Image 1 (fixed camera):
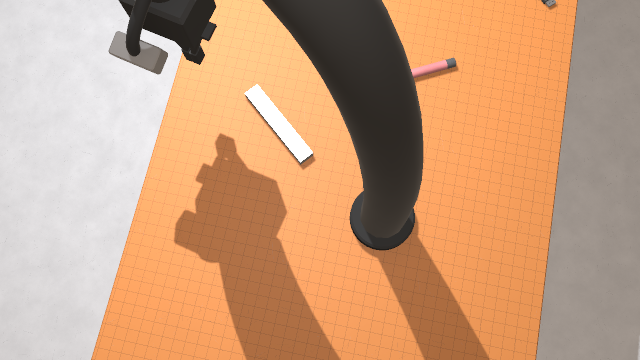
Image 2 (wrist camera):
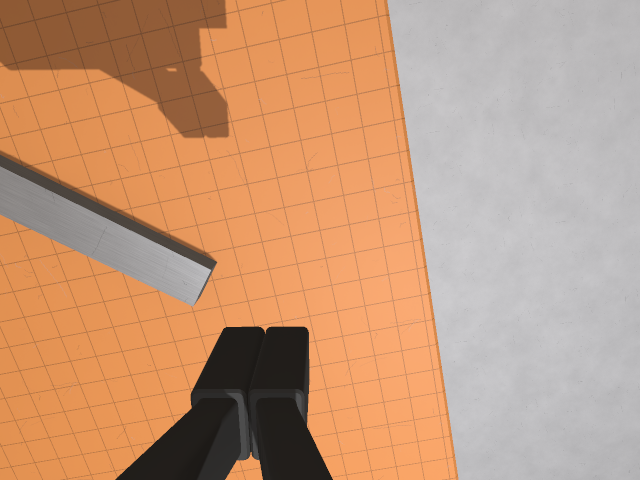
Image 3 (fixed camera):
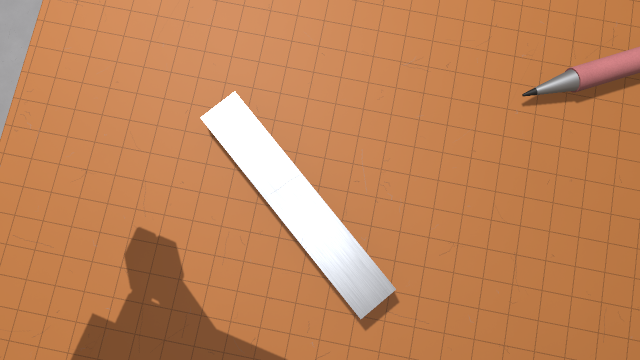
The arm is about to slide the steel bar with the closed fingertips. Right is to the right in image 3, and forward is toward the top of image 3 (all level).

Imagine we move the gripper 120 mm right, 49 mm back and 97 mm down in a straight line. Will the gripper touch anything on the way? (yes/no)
no
